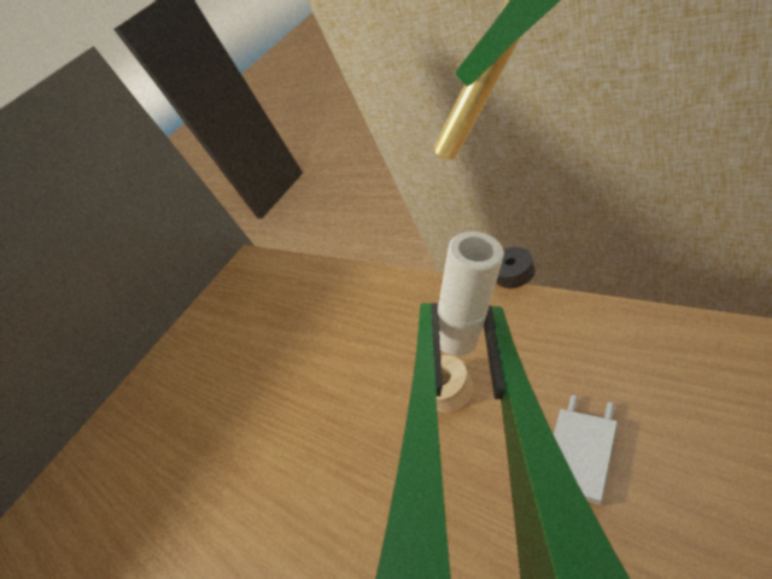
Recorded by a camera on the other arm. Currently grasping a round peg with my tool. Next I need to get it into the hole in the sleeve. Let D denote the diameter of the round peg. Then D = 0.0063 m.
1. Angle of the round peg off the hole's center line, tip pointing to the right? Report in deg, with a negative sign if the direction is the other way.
-18
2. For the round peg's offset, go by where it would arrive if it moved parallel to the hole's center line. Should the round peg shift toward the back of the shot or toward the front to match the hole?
Toward the front
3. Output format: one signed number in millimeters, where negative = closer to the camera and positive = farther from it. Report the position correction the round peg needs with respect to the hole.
-27.3
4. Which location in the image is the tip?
[444, 153]
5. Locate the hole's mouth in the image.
[476, 248]
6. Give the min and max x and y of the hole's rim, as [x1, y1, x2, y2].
[458, 236, 494, 261]
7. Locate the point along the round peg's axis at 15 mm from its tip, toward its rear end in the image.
[471, 101]
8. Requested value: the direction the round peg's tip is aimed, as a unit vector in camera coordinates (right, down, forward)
[-0.32, 0.62, 0.72]
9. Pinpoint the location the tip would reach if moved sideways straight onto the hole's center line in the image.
[480, 228]
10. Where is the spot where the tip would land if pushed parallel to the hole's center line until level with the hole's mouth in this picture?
[441, 173]
